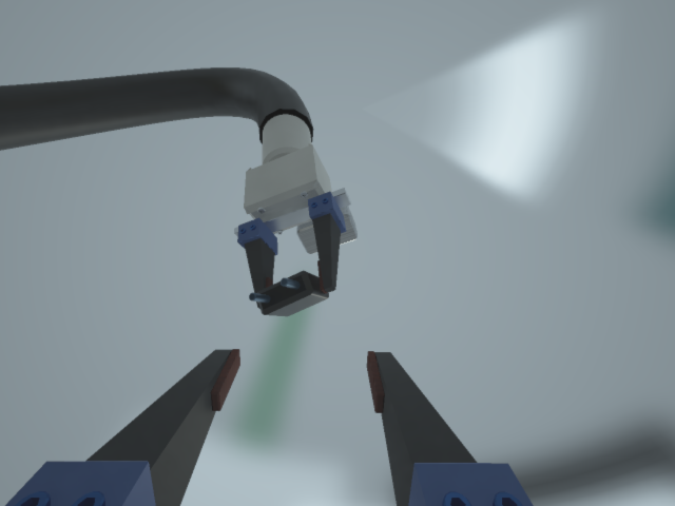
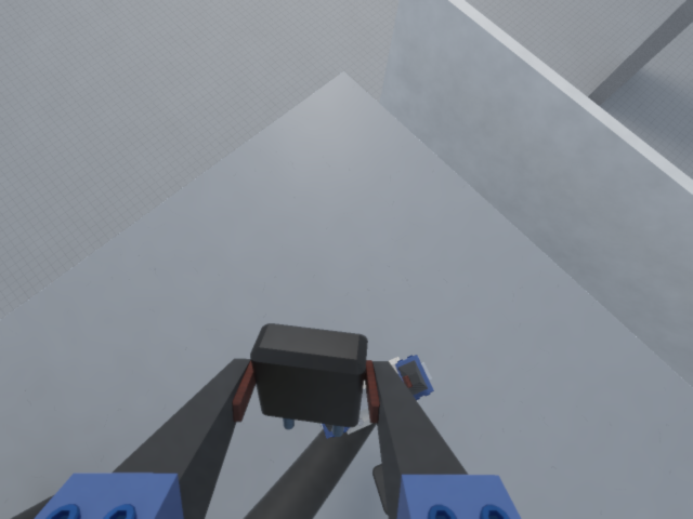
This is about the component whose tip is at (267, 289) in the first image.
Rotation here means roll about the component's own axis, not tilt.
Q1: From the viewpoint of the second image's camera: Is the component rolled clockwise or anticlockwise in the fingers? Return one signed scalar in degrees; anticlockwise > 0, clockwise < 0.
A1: -7
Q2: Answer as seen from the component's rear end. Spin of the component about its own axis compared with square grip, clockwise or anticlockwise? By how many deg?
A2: clockwise, 7°
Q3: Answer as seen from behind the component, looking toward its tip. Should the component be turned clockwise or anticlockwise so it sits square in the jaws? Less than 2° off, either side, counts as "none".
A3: anticlockwise
